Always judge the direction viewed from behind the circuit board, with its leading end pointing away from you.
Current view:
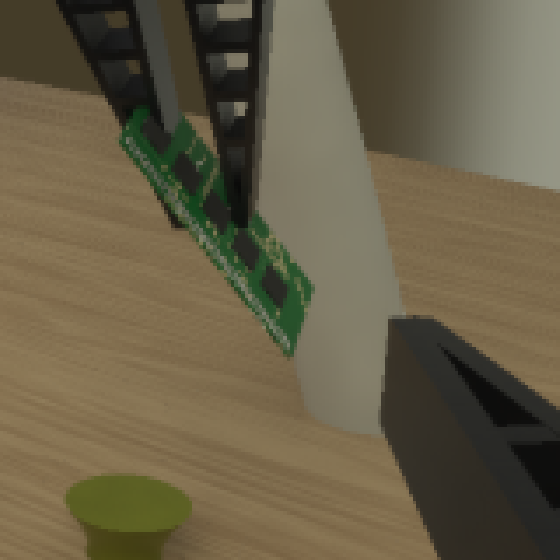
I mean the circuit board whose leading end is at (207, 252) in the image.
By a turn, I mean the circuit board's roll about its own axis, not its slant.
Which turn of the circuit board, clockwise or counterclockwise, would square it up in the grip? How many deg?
counterclockwise, 26°
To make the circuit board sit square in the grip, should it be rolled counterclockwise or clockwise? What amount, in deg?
counterclockwise, 26°
